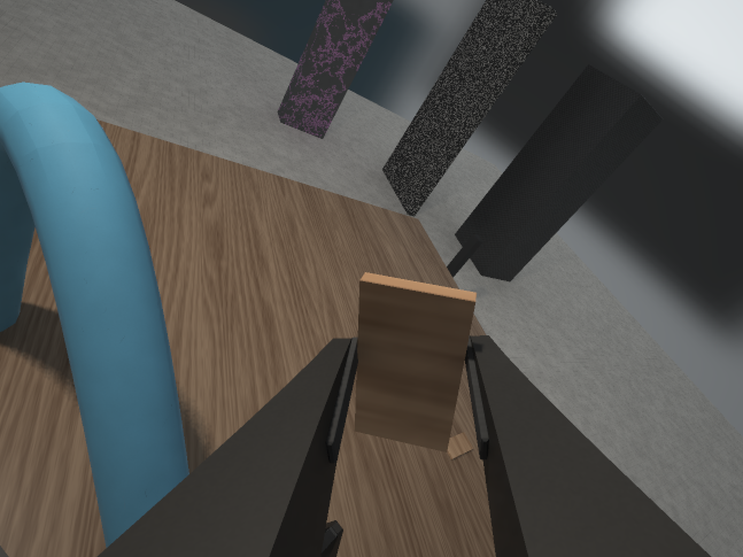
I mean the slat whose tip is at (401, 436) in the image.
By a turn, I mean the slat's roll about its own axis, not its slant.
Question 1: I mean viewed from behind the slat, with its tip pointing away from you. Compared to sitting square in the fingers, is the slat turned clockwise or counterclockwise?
Clockwise
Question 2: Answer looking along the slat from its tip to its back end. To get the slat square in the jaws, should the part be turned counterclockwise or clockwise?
Clockwise
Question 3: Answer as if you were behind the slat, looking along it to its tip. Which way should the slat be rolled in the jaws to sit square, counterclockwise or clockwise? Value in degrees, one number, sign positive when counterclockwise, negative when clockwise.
11
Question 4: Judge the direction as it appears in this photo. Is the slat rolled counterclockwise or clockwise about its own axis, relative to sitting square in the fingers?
Clockwise
